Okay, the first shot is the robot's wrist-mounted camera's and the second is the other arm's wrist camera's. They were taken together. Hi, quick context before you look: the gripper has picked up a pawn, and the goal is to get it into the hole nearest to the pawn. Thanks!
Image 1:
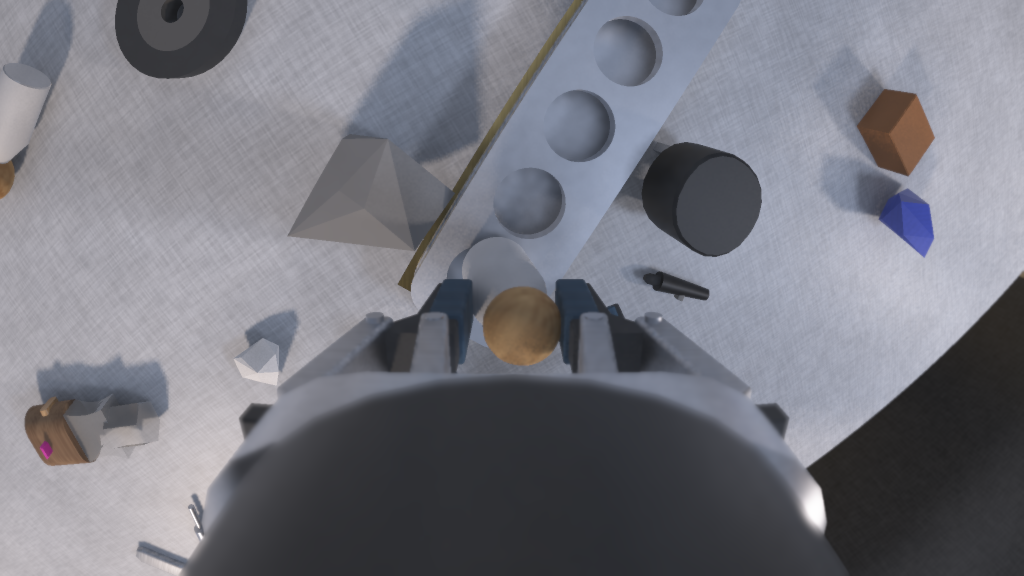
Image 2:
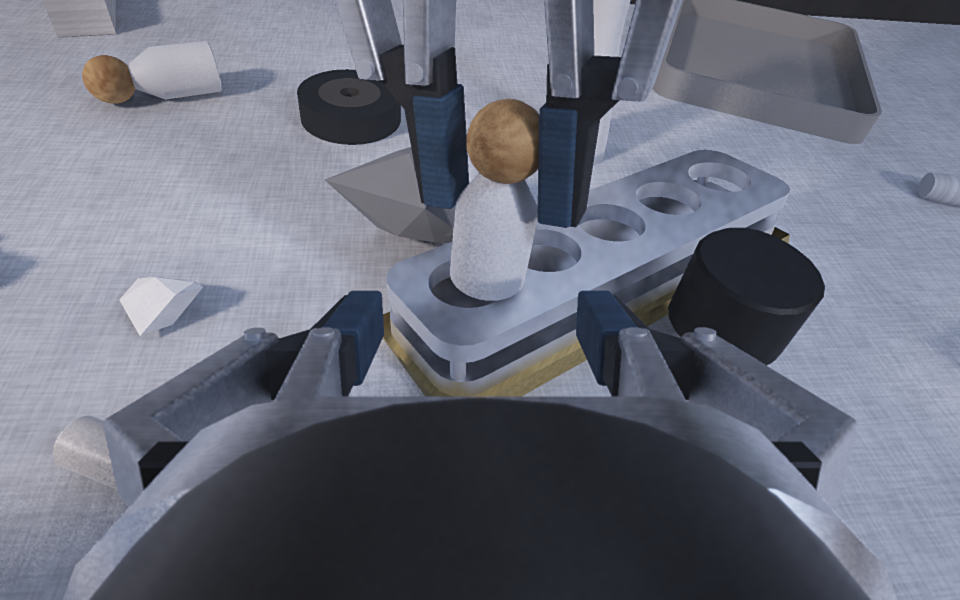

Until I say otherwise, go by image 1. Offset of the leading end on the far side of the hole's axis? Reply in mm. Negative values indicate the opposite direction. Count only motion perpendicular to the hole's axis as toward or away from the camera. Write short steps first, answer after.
Image 1: leading end at (495, 269), hole at (481, 279)
Image 2: leading end at (487, 275), hole at (468, 281)
Let g be the gap along the axis, d the offset away from image 1's camera, and s the offset to the right in image 1
s ≈ 5.6 mm
In image 1 it looks -3.2 mm out along the axis: 0.31 g + 0.95 d - 0.04 s = -3.2
In image 2 it looks 2.3 mm out along the axis: 0.78 g - 0.6 d - 0.16 s = 2.3
Solving: g = 1.3 mm, d = -3.6 mm
Answer: -3.6

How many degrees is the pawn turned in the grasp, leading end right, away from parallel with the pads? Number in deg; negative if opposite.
-11

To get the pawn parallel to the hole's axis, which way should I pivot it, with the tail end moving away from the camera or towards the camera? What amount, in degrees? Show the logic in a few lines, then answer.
Leading end at (495, 269)
50 mm back along its center line: (522, 327)
If it were straight, that would be at (506, 322)
The difference has a component of 7.8 px away from the camera
At about 3.29 px/mm, that's 7.8 / 3.29 = 2.4 mm
Its tail end leans asin(2.4 / 50) = 3° that way, so its leading end points towards the camera
Answer: towards, 3°

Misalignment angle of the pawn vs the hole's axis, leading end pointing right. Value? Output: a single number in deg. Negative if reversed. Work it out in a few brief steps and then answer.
Leading end at (495, 269)
50 mm back along its center line: (522, 327)
If it were straight, that would be at (506, 322)
The difference has a component of 15.8 px right
At about 3.6 px/mm, that's 15.8 / 3.6 = 4.4 mm
Its tail end leans asin(4.4 / 50) = 5° that way, so its leading end points left
Answer: -5
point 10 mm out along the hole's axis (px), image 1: (482, 288)
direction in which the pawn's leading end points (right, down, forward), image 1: [-0.18, -0.36, 0.92]
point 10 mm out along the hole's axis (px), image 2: (468, 257)
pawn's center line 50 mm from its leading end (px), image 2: (507, 138)
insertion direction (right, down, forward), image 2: [-0.03, 0.76, 0.65]
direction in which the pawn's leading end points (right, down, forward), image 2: [-0.10, 0.71, 0.70]
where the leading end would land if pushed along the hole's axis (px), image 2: (487, 278)
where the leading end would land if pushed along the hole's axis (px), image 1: (495, 268)
